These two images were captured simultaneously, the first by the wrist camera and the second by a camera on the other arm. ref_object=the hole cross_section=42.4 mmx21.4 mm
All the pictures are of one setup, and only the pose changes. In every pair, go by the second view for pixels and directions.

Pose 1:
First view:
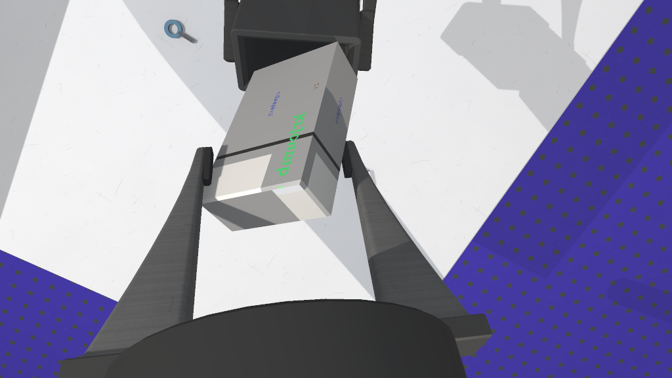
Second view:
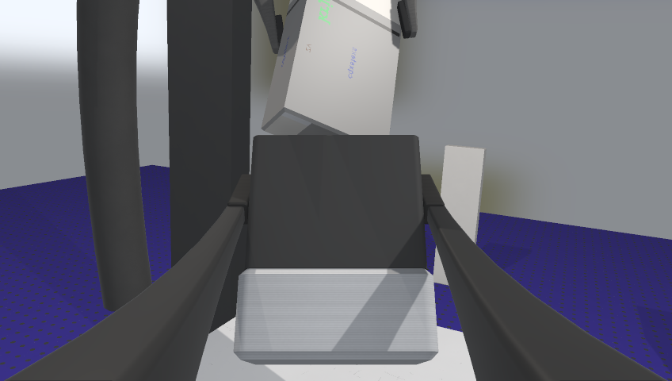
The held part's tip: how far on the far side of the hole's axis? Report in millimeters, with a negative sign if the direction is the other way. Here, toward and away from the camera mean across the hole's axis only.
-0.2
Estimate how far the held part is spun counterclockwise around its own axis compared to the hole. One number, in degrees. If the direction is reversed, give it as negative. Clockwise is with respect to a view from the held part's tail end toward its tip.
31
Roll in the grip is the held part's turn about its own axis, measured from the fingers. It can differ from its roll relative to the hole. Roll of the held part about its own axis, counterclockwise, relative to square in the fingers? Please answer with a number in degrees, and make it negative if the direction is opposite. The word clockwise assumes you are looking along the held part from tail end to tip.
31
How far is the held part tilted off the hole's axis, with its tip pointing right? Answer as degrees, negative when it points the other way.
-8
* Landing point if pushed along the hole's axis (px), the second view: (324, 155)
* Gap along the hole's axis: 4.8 mm

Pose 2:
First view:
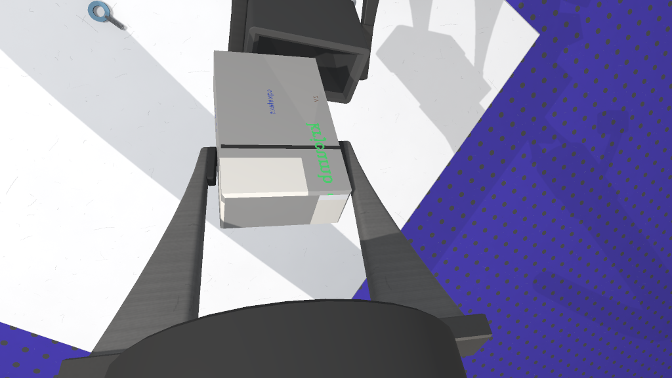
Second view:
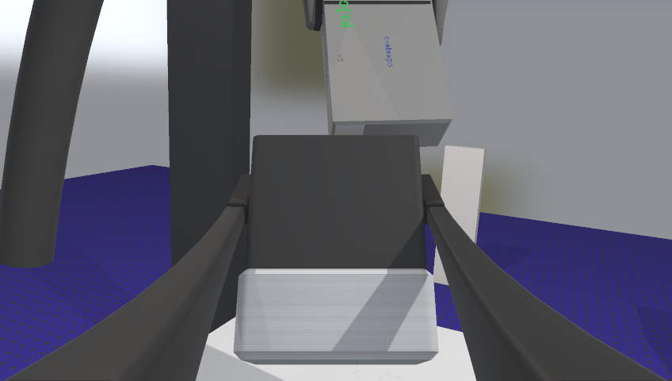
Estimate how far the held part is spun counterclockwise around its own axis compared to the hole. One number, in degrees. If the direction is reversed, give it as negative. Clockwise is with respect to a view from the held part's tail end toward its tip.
4
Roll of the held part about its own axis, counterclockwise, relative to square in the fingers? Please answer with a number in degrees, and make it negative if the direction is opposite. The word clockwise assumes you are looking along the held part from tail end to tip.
-9
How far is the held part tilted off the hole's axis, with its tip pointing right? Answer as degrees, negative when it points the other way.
4
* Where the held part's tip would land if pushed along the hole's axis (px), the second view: (389, 154)
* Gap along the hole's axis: 6.9 mm

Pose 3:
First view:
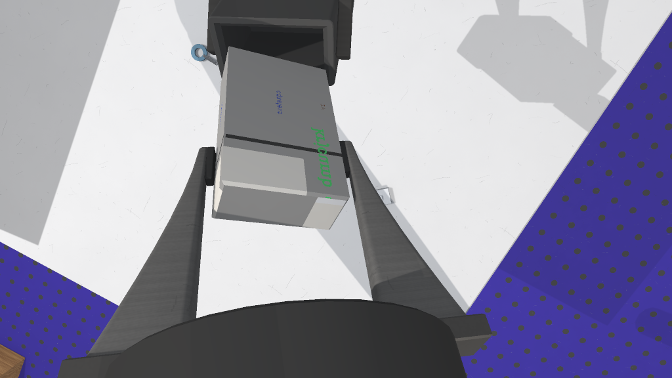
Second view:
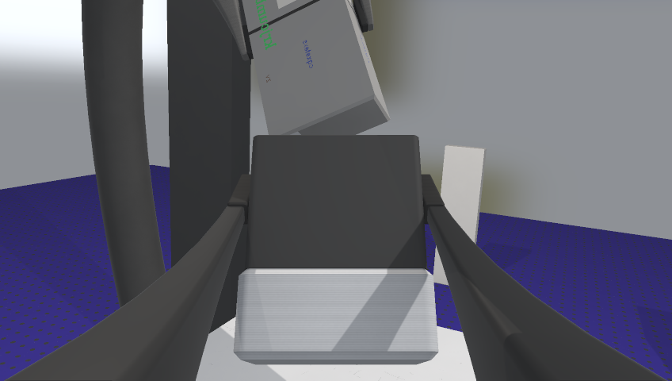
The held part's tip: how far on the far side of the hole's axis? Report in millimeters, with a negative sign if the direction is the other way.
3.9
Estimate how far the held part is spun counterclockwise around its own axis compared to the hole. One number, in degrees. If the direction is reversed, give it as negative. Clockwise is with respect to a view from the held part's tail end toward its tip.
-22
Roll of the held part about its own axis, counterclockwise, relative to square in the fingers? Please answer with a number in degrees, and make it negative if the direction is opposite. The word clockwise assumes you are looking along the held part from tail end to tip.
-17
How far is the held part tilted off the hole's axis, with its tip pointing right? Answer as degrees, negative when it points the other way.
13
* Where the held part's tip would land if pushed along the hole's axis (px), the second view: (331, 160)
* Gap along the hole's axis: 11.0 mm

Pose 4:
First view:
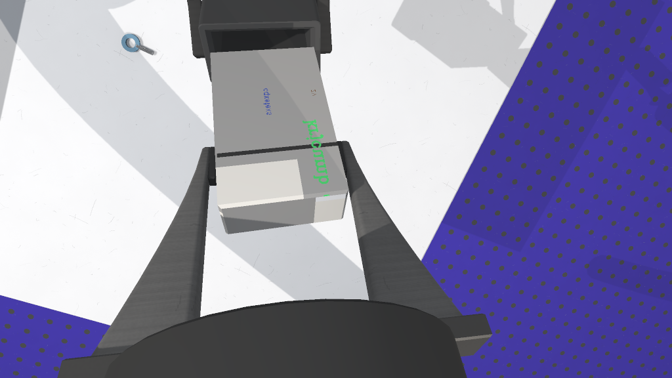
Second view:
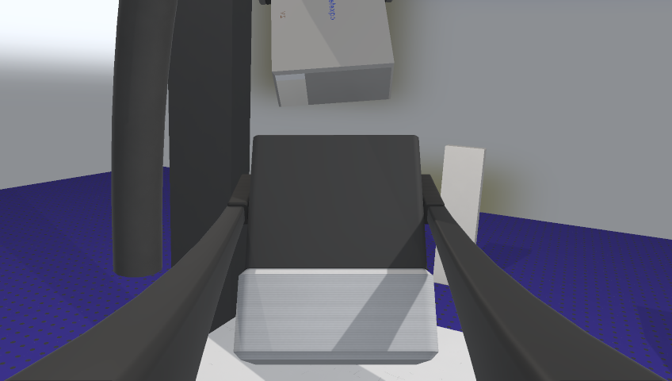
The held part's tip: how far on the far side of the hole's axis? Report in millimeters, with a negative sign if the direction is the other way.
-8.1
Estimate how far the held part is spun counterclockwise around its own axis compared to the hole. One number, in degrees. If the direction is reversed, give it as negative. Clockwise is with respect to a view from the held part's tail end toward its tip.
-1
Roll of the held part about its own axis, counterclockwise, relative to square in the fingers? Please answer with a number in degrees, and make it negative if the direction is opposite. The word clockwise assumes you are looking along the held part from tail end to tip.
0
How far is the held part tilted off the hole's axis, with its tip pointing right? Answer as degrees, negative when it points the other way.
4
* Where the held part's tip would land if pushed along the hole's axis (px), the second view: (334, 144)
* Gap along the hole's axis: 21.0 mm

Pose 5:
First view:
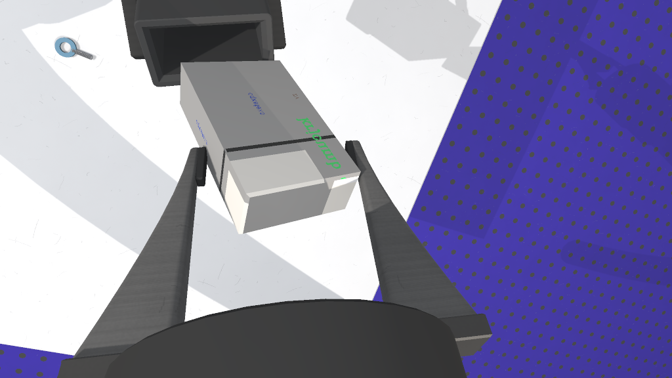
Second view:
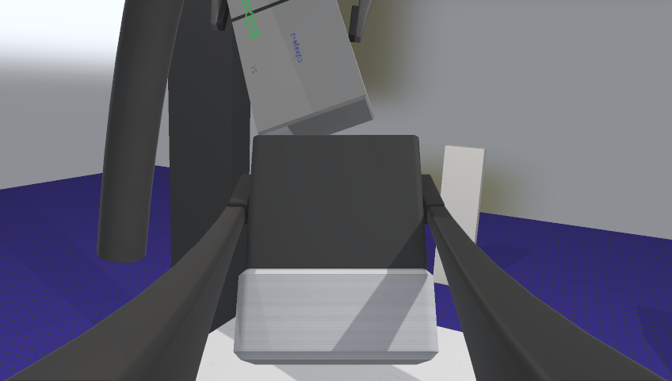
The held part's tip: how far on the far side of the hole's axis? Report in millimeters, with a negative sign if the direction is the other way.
5.0
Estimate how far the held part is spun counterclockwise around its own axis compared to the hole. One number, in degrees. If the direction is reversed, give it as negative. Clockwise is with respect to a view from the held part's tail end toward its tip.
-13
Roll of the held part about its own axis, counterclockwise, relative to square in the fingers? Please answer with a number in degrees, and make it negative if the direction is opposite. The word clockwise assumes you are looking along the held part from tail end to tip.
-13
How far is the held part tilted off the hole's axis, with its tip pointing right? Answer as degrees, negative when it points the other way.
15
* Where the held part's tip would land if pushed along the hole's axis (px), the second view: (318, 161)
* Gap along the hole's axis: 13.2 mm
